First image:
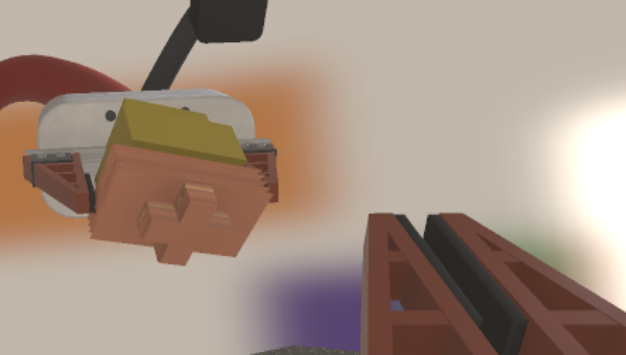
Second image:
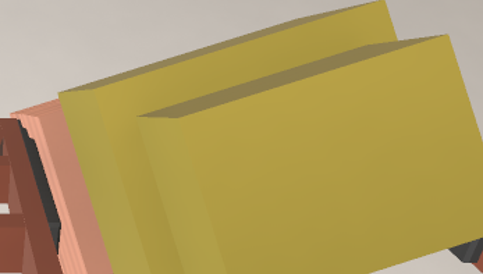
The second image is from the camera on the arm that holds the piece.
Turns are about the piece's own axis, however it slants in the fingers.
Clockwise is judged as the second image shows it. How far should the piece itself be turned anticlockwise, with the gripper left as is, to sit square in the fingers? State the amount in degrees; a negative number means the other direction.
-17

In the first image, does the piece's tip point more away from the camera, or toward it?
Toward

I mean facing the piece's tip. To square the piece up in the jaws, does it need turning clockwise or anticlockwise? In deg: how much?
17° anticlockwise

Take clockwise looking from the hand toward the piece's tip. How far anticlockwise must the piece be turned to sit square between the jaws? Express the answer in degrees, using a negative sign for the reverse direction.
-17

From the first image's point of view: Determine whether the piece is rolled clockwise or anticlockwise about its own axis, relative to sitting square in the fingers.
Clockwise
